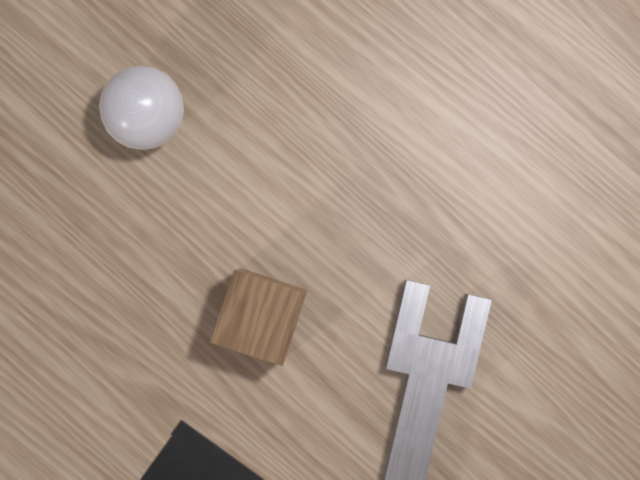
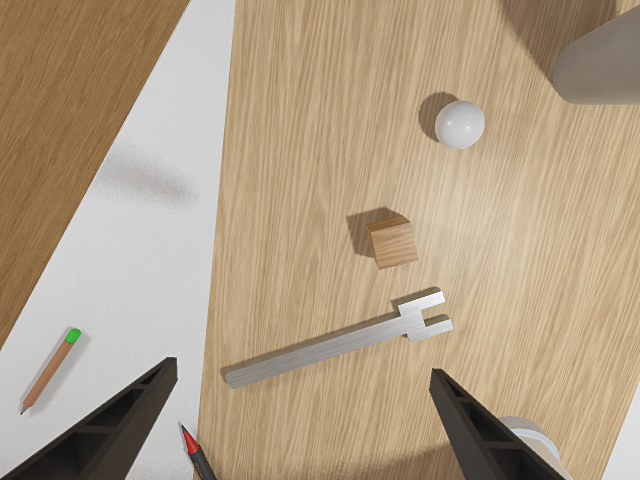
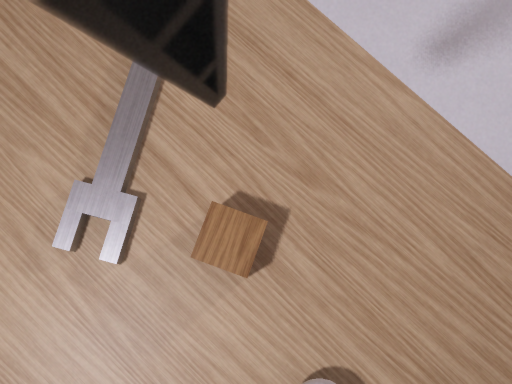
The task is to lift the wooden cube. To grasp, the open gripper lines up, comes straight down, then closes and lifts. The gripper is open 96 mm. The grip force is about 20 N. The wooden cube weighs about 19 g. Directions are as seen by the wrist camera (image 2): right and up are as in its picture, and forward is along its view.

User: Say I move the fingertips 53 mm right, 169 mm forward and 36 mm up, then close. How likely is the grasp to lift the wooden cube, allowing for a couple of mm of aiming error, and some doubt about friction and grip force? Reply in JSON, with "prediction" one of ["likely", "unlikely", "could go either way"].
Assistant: {"prediction": "likely"}
